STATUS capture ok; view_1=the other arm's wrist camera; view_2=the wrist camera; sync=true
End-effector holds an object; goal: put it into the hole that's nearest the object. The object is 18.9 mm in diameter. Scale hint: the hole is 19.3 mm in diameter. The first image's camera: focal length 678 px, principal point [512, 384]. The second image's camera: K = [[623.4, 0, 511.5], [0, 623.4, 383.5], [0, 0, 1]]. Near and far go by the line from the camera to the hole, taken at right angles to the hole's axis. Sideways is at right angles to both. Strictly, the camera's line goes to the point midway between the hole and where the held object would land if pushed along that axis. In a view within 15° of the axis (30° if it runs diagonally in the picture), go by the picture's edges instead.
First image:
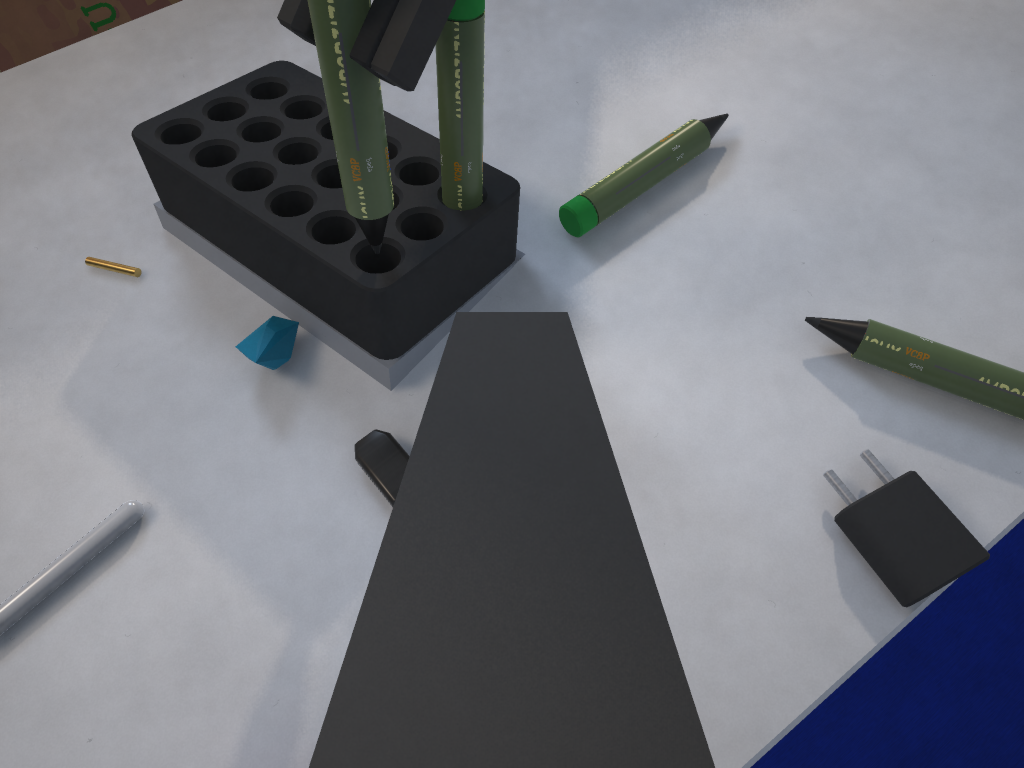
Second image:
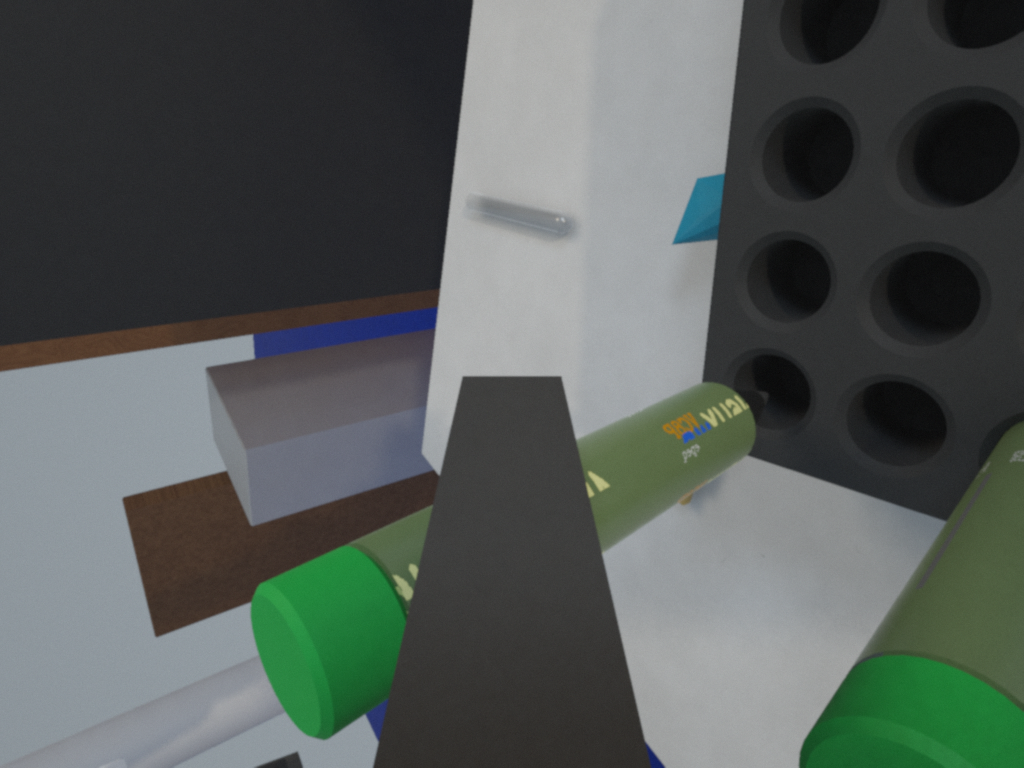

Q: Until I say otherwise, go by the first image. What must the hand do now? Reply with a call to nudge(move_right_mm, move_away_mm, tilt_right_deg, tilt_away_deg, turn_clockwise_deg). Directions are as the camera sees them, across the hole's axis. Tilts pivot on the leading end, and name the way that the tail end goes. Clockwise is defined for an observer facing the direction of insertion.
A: nudge(0.0, 0.0, 0, 0, 0)
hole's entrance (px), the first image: [377, 254]
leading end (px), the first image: [377, 252]
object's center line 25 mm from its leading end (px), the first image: [370, 204]
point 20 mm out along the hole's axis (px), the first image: [372, 216]
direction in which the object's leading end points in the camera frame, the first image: [-0.04, 0.61, 0.79]
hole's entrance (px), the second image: [766, 394]
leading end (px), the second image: [764, 395]
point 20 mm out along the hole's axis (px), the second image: [727, 416]
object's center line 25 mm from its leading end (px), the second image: [713, 424]
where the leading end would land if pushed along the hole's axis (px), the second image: [766, 394]
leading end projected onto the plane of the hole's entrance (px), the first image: [377, 254]
